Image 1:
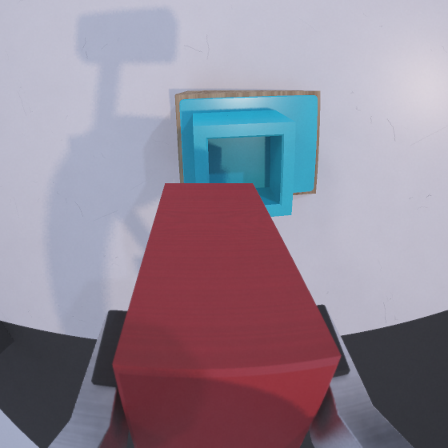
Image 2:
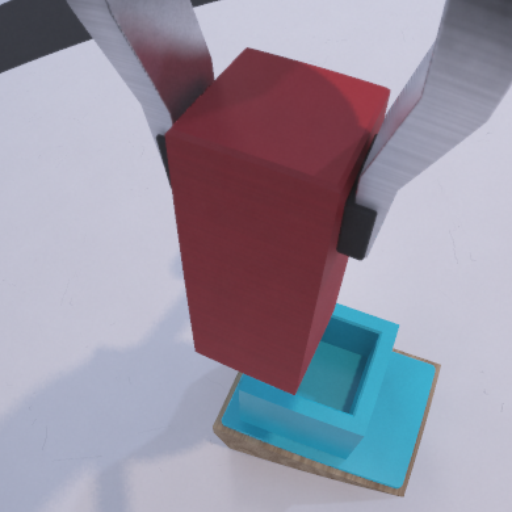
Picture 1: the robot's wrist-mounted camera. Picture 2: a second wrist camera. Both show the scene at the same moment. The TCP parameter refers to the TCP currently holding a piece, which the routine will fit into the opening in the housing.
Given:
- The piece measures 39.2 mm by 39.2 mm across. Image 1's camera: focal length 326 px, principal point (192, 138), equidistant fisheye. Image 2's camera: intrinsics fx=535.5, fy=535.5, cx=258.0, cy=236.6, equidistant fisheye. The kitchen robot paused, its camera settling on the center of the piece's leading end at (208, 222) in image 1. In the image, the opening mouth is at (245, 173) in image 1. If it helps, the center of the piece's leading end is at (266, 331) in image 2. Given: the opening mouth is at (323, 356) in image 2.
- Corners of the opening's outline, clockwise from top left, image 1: (207, 139), (282, 136), (280, 204), (210, 209)
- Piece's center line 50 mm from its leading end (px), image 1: (213, 285)
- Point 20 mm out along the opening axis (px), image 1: (252, 187)
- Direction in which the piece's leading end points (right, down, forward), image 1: [0.01, -0.18, 0.98]
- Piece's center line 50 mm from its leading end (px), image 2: (274, 250)
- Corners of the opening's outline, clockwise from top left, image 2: (295, 303), (380, 333), (352, 414), (262, 380)
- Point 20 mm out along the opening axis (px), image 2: (329, 337)
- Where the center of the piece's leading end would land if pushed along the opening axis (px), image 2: (264, 363)
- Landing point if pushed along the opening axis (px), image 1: (205, 196)
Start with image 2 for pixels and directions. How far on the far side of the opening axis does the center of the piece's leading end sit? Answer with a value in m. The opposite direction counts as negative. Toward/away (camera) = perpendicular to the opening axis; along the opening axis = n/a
-0.0081
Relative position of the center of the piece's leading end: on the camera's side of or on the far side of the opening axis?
Camera's side
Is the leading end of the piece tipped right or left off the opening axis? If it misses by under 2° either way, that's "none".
none
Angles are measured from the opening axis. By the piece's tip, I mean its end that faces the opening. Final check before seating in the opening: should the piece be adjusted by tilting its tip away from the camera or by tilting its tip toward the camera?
It should be adjusted by tilting its tip 3° away from the camera.
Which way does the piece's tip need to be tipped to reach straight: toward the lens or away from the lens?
Away from the lens, by 3°.
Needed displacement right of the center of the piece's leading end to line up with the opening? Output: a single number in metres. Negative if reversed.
0.0240
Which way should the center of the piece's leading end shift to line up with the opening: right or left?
Right
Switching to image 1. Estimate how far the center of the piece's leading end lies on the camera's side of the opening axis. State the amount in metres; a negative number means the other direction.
-0.0070
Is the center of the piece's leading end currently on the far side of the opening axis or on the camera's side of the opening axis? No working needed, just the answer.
Far side
